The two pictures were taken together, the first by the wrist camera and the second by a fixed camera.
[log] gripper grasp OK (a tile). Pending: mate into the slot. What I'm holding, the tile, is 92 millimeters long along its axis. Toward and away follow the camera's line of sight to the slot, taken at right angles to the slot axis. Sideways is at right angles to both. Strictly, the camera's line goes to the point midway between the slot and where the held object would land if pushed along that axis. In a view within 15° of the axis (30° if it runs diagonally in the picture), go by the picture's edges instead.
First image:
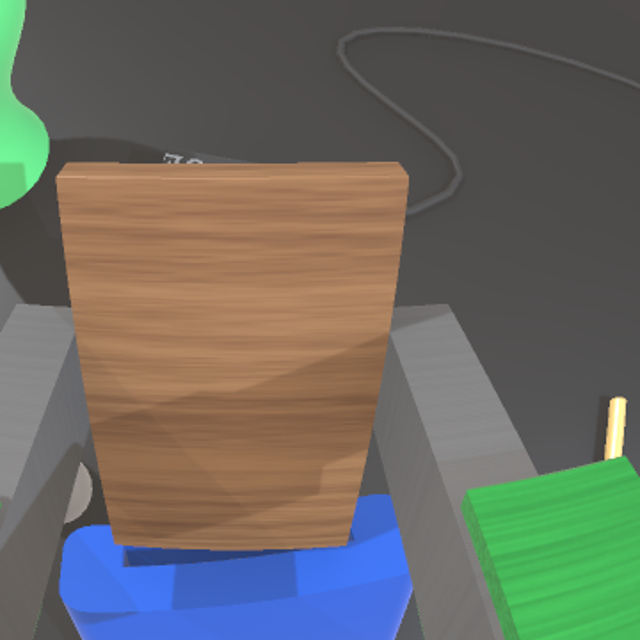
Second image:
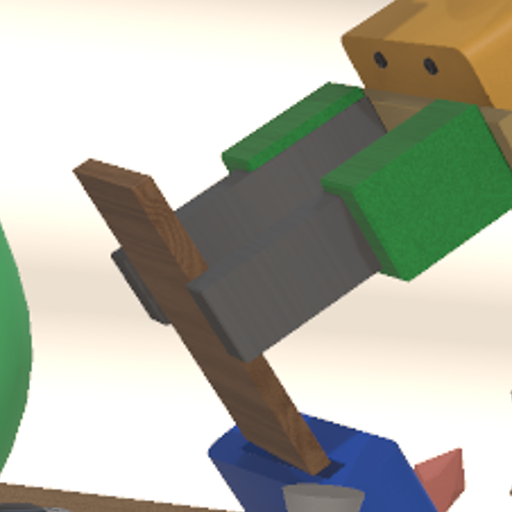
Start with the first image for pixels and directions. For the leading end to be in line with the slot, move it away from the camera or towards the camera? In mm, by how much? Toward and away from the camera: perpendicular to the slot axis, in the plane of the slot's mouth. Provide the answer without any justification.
0 mm
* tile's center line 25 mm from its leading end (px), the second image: [241, 379]
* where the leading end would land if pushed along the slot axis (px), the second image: [291, 458]
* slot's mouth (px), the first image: [237, 546]
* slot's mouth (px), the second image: [290, 456]
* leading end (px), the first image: [230, 539]
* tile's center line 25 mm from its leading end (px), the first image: [231, 474]

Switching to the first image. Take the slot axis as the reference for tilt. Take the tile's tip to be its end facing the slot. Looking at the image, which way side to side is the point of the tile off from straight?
Left

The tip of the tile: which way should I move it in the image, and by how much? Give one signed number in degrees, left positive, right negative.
-2.4°

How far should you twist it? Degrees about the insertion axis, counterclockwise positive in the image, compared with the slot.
+6.8

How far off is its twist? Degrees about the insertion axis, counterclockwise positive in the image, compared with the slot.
-6.8
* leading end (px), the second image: [287, 451]
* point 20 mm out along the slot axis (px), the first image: [235, 497]
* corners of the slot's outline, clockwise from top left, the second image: [239, 448], [255, 435], [345, 464], [327, 478]
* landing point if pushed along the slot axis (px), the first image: [230, 545]
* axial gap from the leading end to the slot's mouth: 3 mm
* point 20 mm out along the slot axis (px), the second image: [255, 400]

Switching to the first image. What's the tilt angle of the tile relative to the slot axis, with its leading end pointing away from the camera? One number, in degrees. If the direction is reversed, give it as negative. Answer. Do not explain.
0.5

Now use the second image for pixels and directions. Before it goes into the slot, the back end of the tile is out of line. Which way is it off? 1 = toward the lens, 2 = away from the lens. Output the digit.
2

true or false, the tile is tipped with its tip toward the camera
true
